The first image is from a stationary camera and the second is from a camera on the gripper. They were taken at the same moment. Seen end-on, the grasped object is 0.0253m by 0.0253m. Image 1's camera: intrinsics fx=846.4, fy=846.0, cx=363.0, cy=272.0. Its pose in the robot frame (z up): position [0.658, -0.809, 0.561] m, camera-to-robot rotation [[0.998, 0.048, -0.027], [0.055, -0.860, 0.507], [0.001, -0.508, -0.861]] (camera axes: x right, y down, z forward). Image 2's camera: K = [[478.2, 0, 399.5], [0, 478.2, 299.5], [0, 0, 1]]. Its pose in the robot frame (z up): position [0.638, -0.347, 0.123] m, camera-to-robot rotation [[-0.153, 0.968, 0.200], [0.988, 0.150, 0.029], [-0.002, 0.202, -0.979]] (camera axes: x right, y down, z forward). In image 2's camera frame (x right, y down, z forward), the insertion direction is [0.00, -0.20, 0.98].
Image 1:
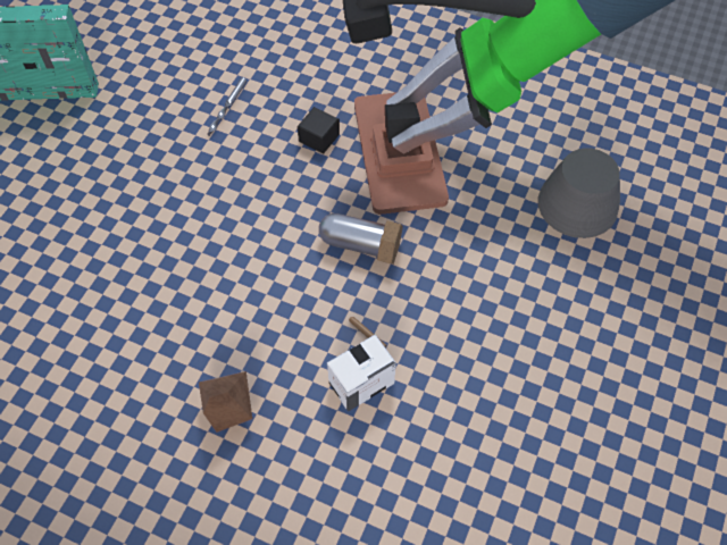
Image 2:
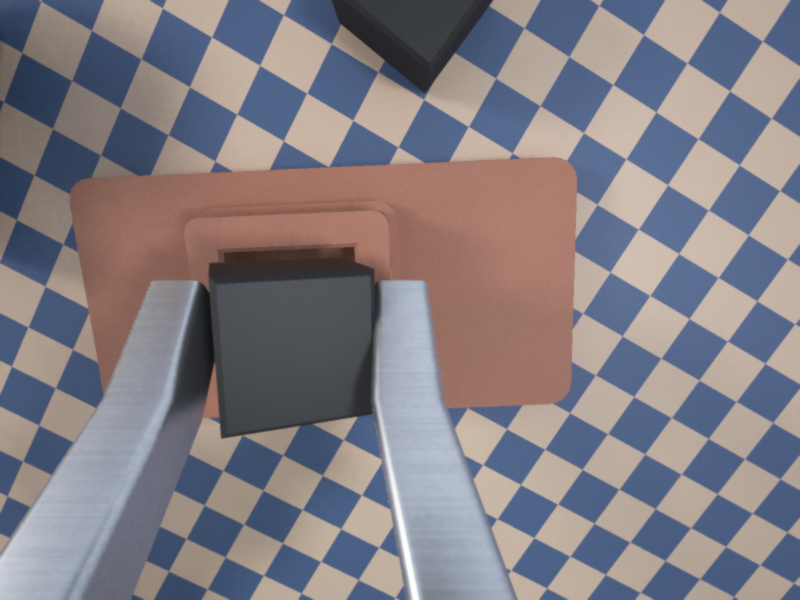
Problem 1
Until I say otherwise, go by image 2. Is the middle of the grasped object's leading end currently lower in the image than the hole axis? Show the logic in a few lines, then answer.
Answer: Leading end at [282, 322], hole at [293, 314]
Gap along the axis ≈ 9.7 mm
Pushed straight in, it lands at [293, 311]
Its miss has a component of 2.7 px toward the top of the picture
Scale that way ≈ 4.45 px/mm
Offset = 2.7 / 4.45 = 0.6 mm
=> No

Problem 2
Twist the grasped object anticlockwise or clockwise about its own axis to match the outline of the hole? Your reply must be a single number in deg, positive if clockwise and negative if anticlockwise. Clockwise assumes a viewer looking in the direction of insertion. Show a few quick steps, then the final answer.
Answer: Across its leading end, its midline runs from [219, 328] to [339, 318]
Matched to the hole, that would run from [220, 330] to [339, 315]
So it's rolled about 3° clockwise
=> -3
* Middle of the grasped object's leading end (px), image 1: [402, 134]
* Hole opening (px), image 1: [402, 142]
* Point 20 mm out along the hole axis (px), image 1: [403, 125]
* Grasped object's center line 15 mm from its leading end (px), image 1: [402, 117]
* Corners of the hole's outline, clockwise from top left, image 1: [383, 130], [416, 126], [422, 153], [388, 157]
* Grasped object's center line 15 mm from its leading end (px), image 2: [294, 342]
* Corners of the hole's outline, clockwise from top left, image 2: [221, 252], [354, 247], [361, 373], [236, 378]
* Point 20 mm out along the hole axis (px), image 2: [269, 340]
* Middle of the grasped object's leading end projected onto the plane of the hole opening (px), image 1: [402, 142]

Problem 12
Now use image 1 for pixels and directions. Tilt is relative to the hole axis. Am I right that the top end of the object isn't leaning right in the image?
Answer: Yes

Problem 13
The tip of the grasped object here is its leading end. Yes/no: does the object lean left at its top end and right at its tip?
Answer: yes
